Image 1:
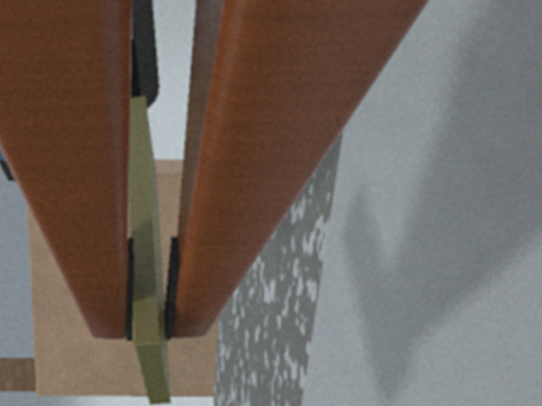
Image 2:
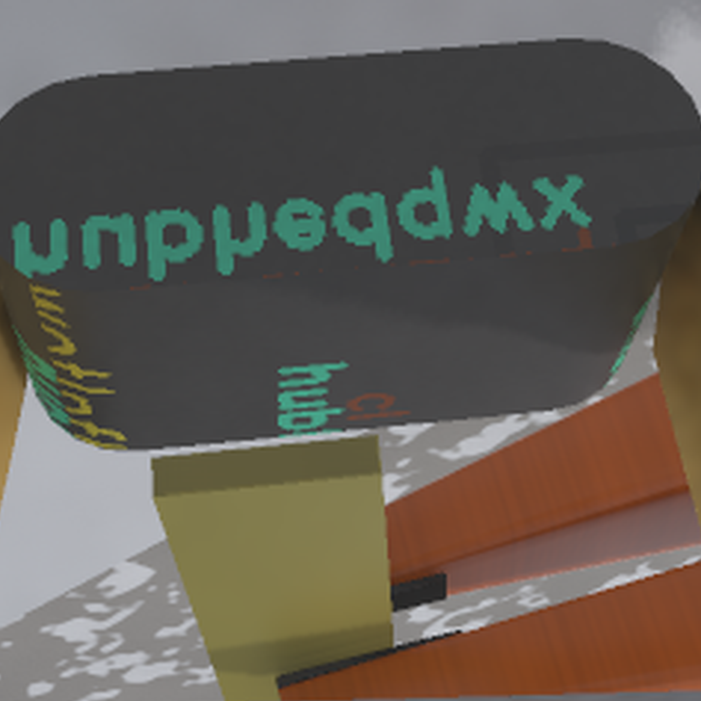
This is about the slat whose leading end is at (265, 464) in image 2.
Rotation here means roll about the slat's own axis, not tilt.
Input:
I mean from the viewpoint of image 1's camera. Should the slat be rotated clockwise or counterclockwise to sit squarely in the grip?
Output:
Clockwise
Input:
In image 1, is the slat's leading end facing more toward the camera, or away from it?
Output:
Away
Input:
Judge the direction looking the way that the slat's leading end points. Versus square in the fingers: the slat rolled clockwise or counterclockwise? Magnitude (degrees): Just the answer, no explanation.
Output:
Counterclockwise, 9°
